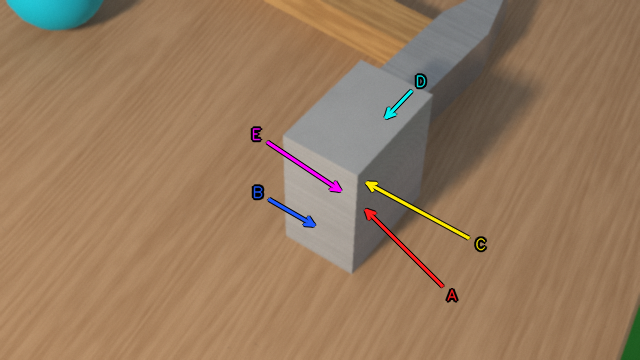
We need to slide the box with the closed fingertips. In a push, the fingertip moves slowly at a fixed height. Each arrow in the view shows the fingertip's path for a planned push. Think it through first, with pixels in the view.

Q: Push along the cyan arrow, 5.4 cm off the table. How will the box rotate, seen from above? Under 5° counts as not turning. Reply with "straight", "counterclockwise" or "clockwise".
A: Center of mass: [356, 168]
Path: [411, 91] to [386, 117]
The line of the push goes through the center of mass.
That leaves almost no lever to turn it.
Answer: straight
